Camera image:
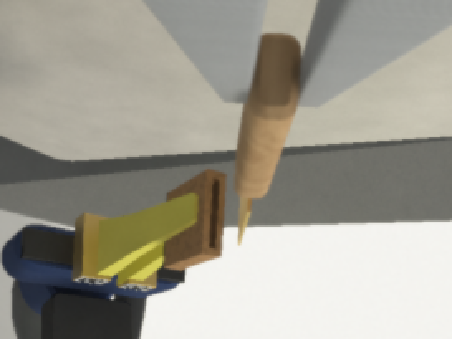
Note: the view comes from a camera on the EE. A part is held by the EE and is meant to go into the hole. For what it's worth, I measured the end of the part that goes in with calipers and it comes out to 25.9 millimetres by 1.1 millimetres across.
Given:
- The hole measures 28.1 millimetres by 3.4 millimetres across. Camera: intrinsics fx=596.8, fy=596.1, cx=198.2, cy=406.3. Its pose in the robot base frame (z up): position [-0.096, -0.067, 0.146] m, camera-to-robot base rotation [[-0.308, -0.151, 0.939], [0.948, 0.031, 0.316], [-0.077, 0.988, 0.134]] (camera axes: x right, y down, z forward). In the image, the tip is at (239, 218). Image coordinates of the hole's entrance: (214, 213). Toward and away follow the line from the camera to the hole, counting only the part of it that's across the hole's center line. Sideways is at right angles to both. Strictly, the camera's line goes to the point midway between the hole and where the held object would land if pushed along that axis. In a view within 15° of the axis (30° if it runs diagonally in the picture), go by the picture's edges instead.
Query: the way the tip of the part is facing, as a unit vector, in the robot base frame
[0.94, 0.32, 0.09]
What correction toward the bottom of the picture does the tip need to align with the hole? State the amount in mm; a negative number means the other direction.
-6.0
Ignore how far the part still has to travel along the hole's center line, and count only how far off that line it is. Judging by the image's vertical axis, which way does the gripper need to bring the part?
Up
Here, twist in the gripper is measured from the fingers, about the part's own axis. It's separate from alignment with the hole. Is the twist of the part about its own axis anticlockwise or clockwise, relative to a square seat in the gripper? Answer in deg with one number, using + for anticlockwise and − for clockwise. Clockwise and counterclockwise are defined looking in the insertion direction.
0
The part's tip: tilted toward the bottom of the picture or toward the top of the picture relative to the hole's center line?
Down
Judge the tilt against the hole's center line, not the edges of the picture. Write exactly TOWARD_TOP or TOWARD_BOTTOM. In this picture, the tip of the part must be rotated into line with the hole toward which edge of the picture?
TOWARD_TOP
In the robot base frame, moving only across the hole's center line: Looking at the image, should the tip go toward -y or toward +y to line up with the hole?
-y
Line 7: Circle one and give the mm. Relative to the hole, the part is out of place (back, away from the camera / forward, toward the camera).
Back, away from the camera, 10.3 mm
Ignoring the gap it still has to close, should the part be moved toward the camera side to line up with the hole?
Yes
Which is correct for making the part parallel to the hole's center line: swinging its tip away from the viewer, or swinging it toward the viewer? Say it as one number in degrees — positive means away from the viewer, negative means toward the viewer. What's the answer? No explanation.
-26
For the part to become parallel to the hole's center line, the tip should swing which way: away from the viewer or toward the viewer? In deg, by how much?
26 degrees toward
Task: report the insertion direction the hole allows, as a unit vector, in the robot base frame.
[0.98, -0.19, 0.11]
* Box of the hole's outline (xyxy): [208, 177, 219, 248]
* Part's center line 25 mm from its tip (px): (244, 200)
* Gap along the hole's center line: 0.5 mm
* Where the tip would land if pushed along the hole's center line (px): (238, 219)
